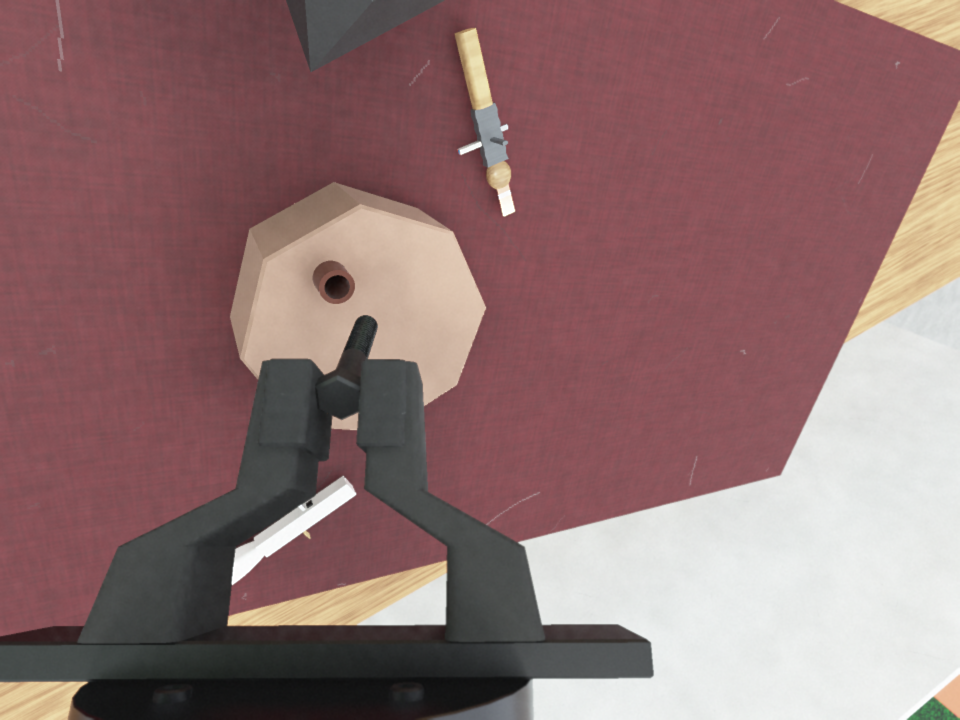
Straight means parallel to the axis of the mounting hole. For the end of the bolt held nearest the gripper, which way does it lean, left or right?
left
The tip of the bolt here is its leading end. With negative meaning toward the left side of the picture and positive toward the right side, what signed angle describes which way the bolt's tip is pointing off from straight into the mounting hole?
+25°
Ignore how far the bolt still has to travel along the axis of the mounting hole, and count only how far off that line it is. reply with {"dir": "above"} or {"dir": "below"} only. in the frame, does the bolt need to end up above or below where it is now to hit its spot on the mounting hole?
{"dir": "below"}
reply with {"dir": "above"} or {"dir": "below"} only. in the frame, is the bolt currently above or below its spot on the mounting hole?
{"dir": "above"}
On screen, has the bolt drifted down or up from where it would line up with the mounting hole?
Up
